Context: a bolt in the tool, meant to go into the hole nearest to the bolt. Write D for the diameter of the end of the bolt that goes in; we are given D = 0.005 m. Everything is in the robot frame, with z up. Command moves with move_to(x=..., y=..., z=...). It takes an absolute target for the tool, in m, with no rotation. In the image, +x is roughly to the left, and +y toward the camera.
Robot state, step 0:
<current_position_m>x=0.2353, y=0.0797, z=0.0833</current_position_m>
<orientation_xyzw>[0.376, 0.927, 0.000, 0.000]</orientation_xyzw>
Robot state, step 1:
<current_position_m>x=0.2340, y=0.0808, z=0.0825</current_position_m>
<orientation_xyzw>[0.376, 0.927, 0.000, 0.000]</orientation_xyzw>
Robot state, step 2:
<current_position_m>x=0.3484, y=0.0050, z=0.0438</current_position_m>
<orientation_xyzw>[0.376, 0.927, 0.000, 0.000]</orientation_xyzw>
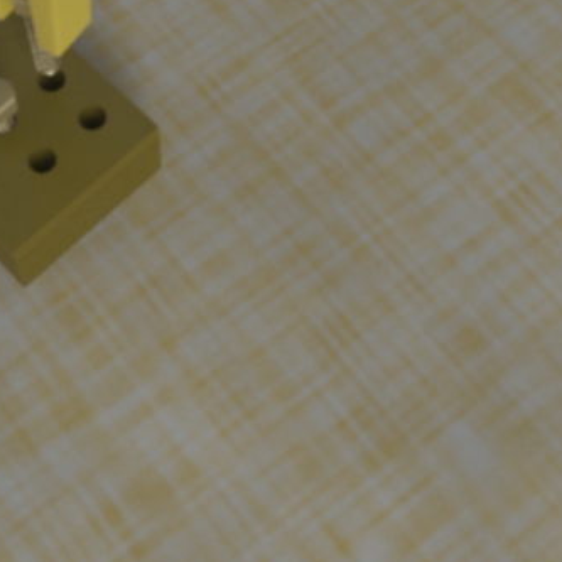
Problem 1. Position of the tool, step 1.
x=0.2340, y=0.0808, z=0.0825
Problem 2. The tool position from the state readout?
x=0.3484, y=0.0050, z=0.0438
